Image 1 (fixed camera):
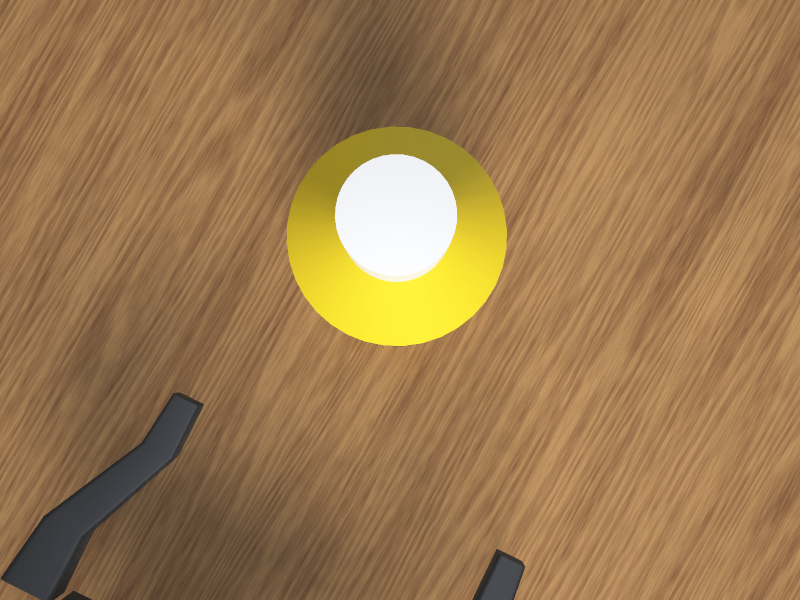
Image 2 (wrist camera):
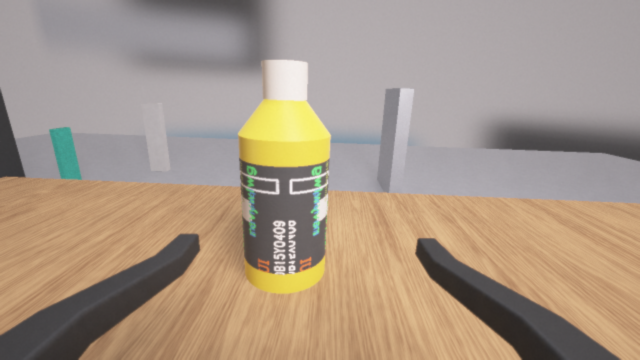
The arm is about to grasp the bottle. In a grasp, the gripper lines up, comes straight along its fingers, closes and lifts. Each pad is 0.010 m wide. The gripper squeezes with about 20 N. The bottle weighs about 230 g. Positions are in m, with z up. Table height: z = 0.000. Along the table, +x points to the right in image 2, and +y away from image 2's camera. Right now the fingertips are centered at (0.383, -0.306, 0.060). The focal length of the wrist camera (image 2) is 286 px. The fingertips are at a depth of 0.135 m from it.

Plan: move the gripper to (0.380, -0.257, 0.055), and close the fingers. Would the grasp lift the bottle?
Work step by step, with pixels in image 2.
Open fingertips: (226, 211) and (385, 214)
Their height above the table: 0.055 m
Way in: clear.
The fingers overlap it by 0.009 m from their tips.
They only catch its edge, so the first finger pushes it aside.
Answer: No.
